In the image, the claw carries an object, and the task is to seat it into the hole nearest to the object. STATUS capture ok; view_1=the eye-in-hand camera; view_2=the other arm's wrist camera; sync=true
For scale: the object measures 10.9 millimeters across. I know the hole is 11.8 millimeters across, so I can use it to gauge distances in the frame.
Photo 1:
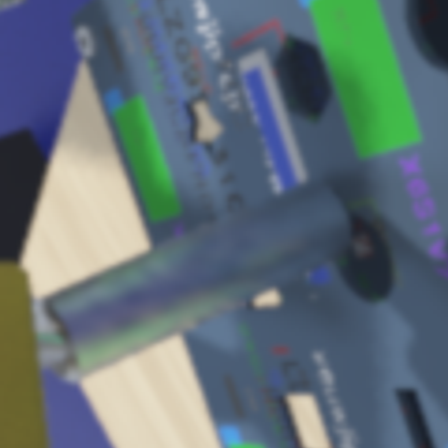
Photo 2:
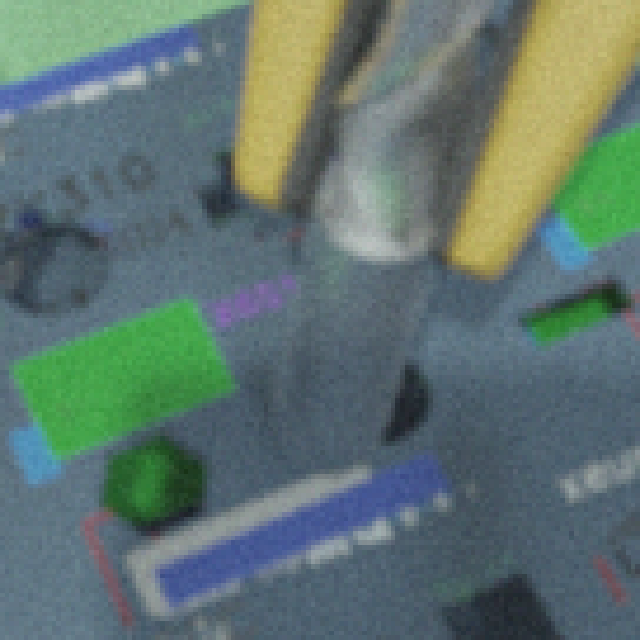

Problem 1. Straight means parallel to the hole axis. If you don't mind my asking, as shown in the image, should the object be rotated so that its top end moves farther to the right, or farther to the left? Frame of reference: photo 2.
Its top end should move 3.0° farther to the left.
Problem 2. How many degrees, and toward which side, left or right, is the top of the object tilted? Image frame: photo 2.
3.0 degrees, right
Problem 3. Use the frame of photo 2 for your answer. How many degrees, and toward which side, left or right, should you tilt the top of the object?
3.0 degrees, left
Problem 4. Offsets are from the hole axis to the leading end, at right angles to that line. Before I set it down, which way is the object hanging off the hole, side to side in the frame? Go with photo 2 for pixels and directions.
Left
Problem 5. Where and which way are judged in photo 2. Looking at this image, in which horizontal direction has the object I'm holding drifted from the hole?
To the left.
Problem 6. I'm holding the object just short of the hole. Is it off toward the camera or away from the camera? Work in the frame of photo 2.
It's off toward the camera.
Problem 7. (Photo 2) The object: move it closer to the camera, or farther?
Farther
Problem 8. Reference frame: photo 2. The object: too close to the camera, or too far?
Too close
